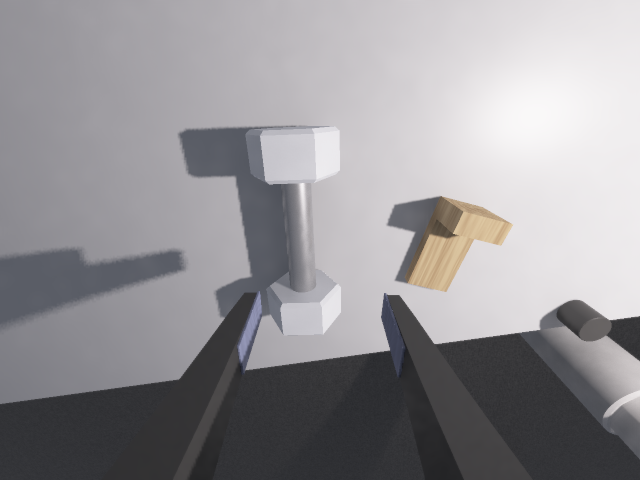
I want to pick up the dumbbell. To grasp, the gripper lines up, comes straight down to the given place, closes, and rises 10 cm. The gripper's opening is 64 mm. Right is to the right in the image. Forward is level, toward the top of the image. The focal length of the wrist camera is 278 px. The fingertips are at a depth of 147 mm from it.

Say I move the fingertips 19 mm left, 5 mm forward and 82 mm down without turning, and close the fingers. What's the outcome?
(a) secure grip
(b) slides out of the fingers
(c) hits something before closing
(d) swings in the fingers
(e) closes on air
e

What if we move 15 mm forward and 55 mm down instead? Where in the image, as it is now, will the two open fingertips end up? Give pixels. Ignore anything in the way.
(276, 235) and (369, 237)

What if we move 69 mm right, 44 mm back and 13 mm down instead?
(380, 348) and (482, 350)
